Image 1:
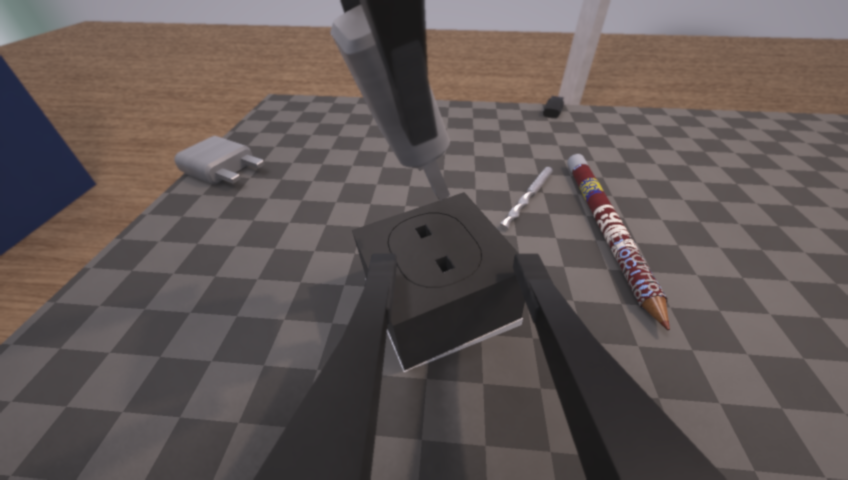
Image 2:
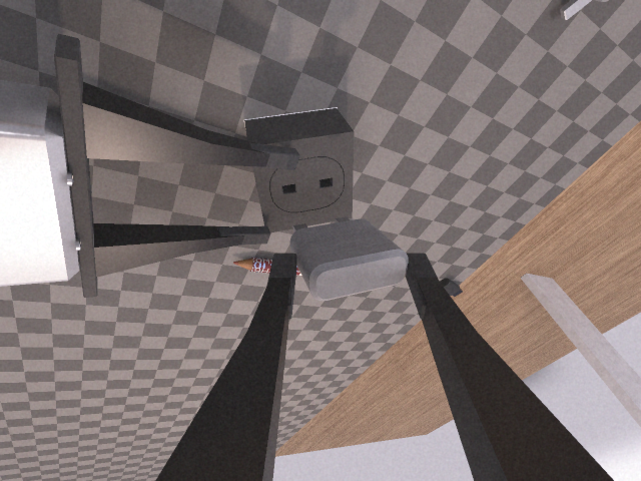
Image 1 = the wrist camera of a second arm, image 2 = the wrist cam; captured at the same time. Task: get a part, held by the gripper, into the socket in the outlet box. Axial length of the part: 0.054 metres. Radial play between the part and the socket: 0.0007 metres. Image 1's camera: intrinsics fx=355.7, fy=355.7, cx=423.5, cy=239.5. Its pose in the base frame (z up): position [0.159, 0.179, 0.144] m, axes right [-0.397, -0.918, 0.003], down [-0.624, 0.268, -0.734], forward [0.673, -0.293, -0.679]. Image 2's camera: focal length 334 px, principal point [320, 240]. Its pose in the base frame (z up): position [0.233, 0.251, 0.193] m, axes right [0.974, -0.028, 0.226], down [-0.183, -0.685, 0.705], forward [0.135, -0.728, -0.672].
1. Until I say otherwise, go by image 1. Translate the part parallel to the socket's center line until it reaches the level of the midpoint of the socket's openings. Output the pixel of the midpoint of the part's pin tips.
[436, 246]
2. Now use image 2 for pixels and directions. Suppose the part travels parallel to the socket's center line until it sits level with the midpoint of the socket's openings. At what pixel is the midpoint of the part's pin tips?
[306, 188]
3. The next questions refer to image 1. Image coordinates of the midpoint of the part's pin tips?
[431, 179]
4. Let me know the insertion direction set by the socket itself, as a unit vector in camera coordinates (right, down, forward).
[0.08, 0.71, 0.70]
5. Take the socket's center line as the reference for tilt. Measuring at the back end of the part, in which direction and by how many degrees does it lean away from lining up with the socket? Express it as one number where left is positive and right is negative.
+16°
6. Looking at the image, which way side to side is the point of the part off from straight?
Right
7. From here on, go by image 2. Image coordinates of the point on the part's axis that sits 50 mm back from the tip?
[358, 272]
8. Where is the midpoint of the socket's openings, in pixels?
[308, 186]
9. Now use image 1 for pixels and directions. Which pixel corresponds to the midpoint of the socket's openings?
[433, 246]
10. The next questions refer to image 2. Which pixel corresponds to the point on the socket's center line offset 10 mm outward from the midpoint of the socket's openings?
[311, 195]
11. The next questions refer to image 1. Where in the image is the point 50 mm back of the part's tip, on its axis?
[367, 35]
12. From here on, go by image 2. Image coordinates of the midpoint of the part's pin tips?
[320, 224]
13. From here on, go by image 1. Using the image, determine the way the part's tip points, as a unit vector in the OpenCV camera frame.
[0.35, 0.65, 0.68]
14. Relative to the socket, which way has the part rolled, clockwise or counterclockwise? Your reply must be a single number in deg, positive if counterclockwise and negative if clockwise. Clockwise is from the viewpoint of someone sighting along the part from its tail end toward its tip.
-4
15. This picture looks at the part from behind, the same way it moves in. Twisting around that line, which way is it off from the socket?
Clockwise.
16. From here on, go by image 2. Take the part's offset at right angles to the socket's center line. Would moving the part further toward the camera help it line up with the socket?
Yes
